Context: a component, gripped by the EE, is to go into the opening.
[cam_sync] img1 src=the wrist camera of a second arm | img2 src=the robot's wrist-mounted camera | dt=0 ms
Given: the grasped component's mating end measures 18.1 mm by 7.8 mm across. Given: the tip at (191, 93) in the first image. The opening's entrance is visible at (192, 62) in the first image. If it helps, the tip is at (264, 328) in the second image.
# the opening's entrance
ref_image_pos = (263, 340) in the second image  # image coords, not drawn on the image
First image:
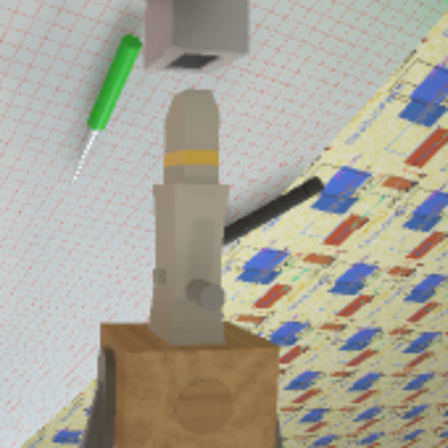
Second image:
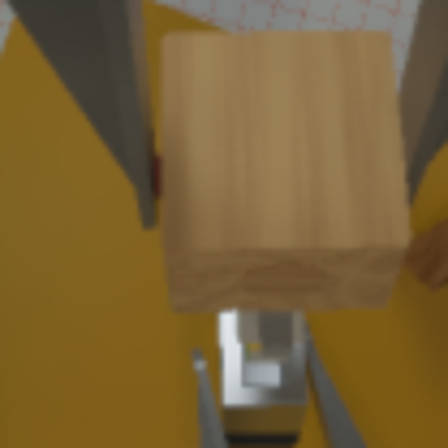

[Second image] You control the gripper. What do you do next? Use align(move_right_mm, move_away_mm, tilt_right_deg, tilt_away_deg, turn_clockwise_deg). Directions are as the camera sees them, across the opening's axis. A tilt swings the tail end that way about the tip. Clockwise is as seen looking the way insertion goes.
align(0.0, -0.1, 0, 0, 0)
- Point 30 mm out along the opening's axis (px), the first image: (189, 191)
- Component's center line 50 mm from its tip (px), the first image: (185, 308)
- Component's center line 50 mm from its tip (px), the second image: (273, 225)
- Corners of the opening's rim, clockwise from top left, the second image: (241, 297), (281, 297), (285, 383), (243, 384)
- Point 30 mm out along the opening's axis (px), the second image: (268, 286)
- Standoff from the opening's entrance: 7.2 mm
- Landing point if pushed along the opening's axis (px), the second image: (263, 339)
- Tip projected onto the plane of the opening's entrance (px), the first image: (192, 62)
